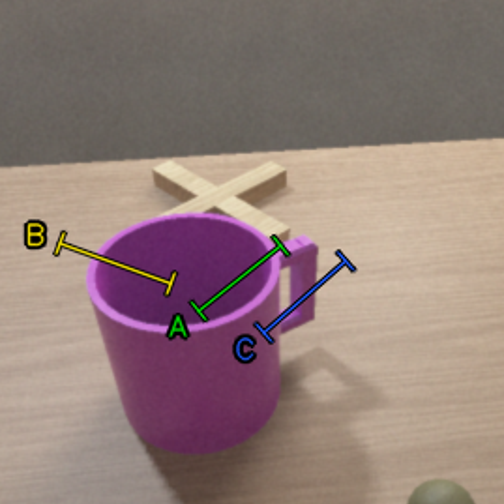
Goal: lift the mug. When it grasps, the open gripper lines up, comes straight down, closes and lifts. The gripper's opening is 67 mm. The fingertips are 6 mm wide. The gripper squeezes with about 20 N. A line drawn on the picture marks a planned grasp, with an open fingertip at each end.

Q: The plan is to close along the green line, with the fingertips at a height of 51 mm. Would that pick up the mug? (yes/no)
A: yes
